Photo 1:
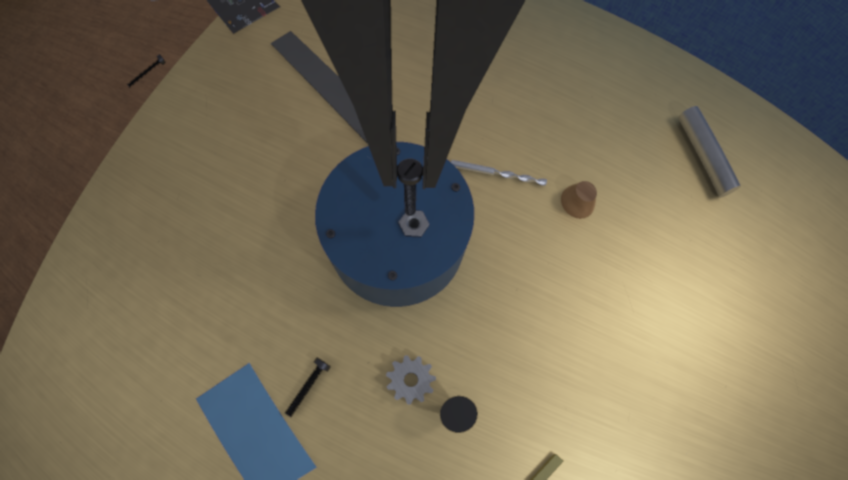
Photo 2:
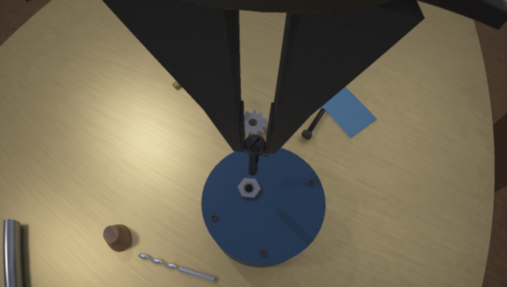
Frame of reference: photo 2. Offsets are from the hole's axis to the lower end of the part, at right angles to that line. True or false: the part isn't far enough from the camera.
False
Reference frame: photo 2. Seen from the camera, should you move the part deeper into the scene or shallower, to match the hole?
Shallower
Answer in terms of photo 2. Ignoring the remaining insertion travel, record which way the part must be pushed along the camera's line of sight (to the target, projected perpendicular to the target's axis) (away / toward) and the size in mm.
Toward, 2.8 mm
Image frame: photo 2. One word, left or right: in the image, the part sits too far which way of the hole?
right
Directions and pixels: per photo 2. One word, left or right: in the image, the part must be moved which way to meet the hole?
left
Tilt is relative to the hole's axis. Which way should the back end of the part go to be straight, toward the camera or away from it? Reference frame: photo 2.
Away from the camera, by 3°.
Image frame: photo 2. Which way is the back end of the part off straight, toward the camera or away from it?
Toward the camera, by 3°.
